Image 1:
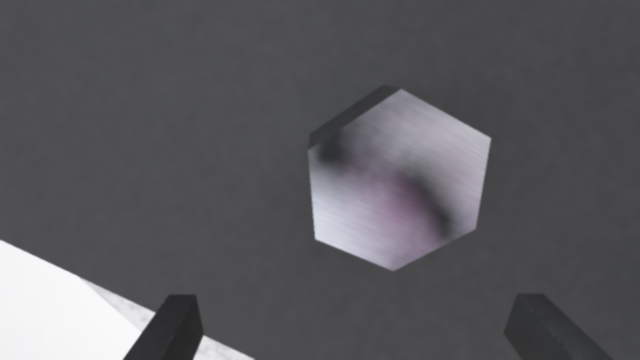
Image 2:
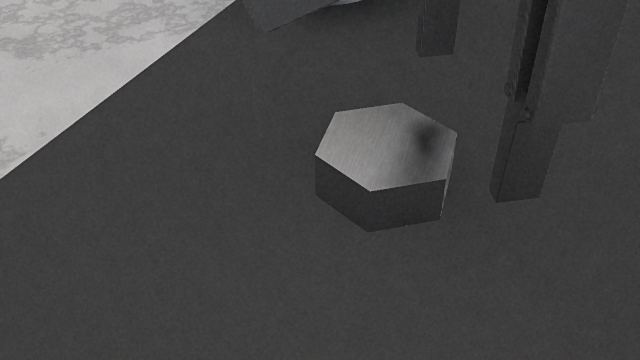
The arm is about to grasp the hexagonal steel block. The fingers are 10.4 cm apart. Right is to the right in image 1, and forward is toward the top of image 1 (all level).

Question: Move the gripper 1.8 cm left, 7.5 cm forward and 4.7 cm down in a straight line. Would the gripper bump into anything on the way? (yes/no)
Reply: yes
